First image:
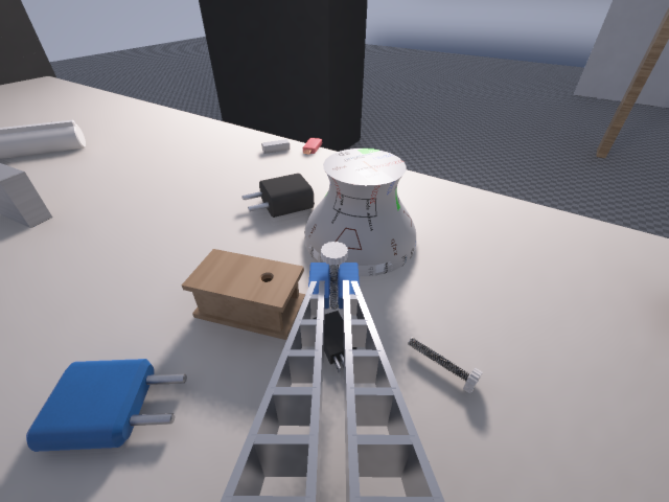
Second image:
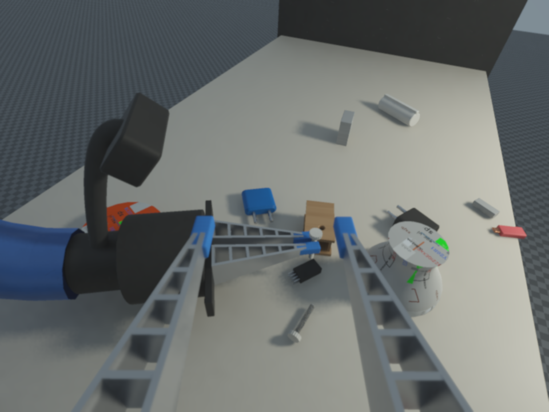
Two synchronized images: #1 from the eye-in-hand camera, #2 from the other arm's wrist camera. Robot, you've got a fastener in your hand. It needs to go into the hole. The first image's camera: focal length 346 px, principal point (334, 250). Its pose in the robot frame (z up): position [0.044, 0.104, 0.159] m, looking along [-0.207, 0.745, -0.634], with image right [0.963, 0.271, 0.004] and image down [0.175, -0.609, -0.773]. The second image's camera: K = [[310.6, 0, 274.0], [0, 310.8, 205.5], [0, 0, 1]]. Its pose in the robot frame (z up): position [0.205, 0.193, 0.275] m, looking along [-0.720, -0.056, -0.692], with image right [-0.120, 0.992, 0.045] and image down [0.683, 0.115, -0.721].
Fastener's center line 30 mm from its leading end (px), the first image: (334, 261)
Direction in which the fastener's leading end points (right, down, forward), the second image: [-0.04, 0.72, 0.69]
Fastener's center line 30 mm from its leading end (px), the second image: (314, 237)
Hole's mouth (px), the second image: (321, 227)
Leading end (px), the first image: (334, 306)
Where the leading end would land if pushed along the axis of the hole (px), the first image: (334, 306)
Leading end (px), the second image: (310, 257)
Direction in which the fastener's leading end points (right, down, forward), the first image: [0.00, 0.77, 0.63]
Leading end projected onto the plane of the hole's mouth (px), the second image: (310, 257)
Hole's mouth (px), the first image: (266, 277)
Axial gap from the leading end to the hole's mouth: 0.2 mm
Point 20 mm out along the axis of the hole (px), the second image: (324, 214)
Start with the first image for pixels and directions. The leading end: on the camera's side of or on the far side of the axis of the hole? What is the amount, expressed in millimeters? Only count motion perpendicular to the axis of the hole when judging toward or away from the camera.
Camera's side, 26.2 mm
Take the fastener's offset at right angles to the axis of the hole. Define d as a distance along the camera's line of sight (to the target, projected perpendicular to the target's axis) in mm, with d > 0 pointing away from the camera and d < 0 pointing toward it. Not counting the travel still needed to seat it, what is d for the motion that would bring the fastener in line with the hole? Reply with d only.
26.2
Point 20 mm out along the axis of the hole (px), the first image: (262, 249)
